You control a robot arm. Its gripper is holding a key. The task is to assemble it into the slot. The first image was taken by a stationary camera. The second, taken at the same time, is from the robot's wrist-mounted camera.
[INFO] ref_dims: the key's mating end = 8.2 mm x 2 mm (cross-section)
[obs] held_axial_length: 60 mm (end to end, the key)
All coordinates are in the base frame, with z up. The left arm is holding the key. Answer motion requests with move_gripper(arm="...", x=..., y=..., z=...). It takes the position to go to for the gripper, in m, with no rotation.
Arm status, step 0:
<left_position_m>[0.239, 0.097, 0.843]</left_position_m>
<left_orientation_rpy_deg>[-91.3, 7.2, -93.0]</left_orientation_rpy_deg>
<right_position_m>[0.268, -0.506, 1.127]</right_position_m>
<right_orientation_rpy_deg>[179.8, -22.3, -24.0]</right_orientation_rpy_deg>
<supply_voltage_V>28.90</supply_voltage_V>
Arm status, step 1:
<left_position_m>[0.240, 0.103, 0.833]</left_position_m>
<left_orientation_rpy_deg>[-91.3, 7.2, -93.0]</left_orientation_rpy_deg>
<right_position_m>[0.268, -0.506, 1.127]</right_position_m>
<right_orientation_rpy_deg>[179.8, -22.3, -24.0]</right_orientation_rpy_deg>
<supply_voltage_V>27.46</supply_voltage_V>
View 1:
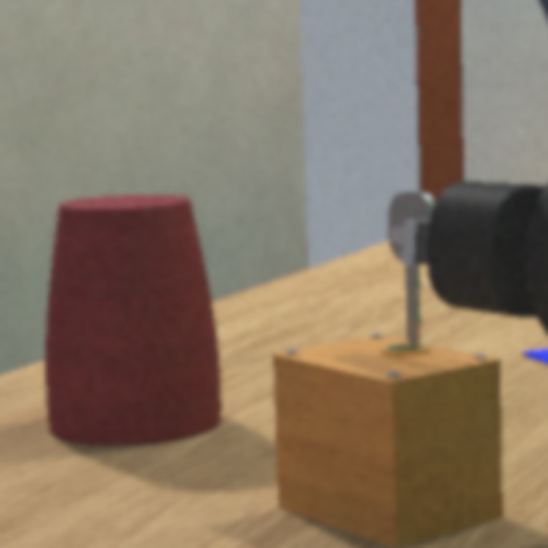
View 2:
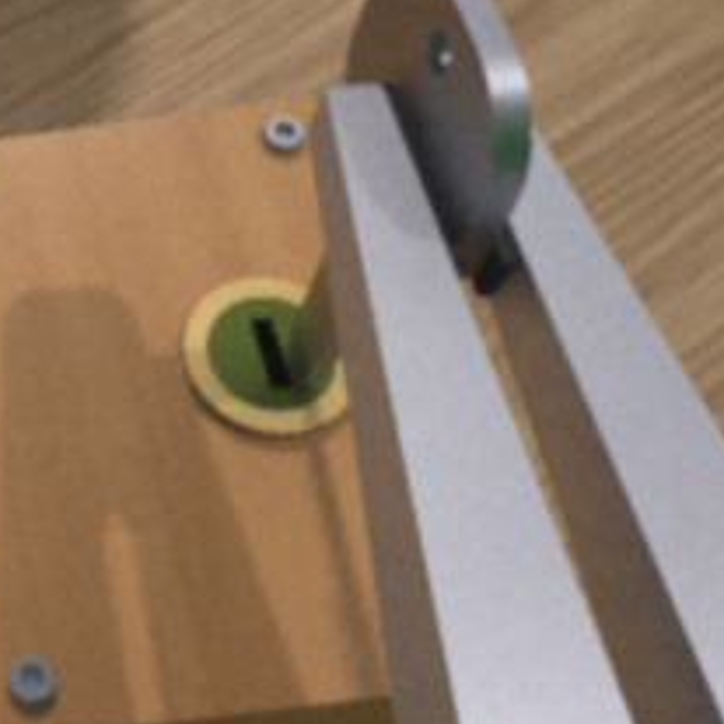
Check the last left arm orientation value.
[-91.3, 7.2, -93.0]
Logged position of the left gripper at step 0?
[0.239, 0.097, 0.843]
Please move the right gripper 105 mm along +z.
move_gripper(arm="right", x=0.268, y=-0.506, z=1.232)
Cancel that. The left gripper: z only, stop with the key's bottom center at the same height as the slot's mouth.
move_gripper(arm="left", x=0.240, y=0.103, z=0.833)
